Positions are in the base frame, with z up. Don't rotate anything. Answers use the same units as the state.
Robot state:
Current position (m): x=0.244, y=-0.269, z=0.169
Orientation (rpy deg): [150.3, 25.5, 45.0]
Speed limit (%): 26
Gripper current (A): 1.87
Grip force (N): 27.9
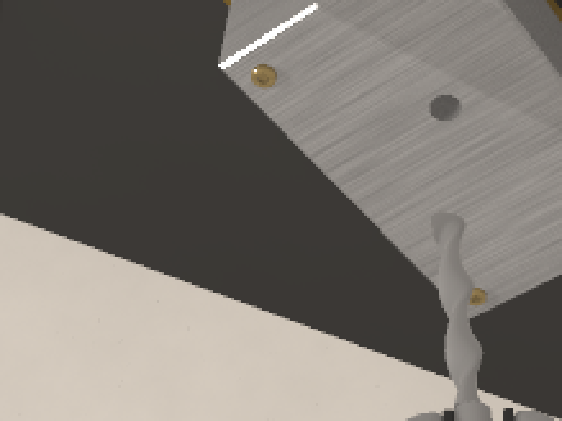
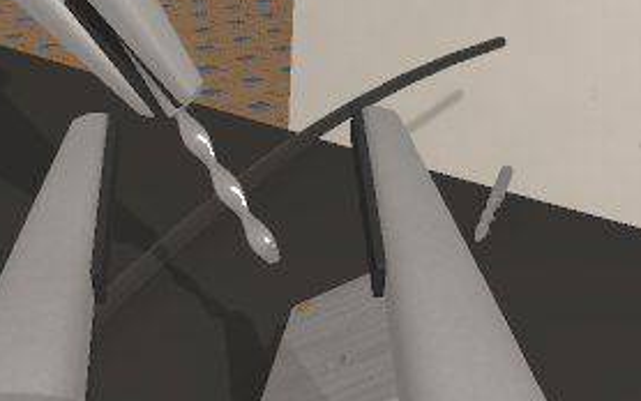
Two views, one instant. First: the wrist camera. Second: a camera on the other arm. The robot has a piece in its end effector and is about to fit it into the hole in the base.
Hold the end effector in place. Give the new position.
x=0.244, y=-0.269, z=0.169
